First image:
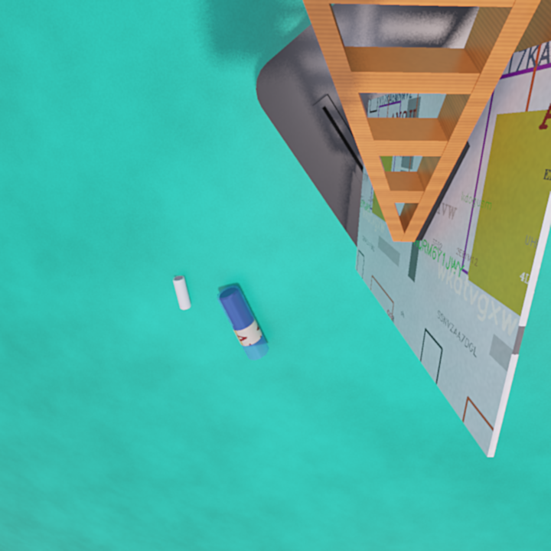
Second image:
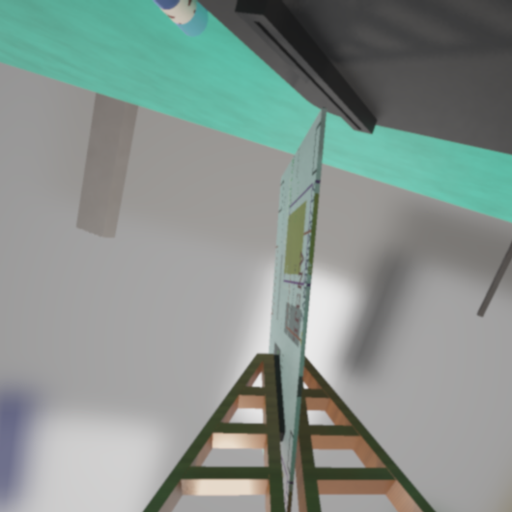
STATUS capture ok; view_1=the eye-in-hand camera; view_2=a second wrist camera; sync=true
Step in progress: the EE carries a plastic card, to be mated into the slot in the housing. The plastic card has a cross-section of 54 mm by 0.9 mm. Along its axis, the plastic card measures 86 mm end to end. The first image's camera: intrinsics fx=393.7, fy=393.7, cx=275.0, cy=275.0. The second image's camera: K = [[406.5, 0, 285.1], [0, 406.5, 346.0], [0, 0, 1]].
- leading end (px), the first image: x=362, y=190
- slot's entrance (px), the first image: x=365, y=174
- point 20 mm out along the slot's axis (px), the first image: x=367, y=191
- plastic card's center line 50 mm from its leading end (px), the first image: x=421, y=222
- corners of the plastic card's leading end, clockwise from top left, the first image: x=368, y=105, x=371, y=105, x=358, y=264, x=355, y=264
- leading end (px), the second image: x=297, y=151
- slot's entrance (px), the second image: x=322, y=89
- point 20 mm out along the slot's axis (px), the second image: x=294, y=181
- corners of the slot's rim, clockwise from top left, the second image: x=256, y=24, x=262, y=25, x=361, y=129, x=357, y=128
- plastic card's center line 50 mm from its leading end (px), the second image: x=281, y=358
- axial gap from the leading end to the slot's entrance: 13.4 mm
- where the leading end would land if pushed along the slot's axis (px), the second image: x=316, y=89
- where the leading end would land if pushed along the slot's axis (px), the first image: x=362, y=178
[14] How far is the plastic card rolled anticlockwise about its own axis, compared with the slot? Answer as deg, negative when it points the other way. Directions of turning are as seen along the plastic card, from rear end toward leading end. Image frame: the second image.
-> -36.4
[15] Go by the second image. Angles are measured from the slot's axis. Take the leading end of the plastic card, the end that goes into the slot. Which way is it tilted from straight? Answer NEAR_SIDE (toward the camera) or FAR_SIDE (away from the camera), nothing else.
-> FAR_SIDE
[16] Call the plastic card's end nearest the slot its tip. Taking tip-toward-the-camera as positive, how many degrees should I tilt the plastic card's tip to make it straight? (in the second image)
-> 9.1 degrees
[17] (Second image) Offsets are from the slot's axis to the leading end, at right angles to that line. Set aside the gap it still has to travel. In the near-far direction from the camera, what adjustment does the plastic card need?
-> Move it nearer the camera.
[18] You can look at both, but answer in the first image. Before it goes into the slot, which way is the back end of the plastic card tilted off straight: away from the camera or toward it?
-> The back end is tilted 8.5° toward the camera.
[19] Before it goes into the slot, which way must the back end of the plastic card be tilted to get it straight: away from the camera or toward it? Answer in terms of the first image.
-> The back end must be tilted 8.5° away from the camera.
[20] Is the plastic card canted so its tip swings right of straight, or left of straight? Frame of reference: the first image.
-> Left
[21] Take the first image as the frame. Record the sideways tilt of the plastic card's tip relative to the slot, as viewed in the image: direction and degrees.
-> Left, 13.4°
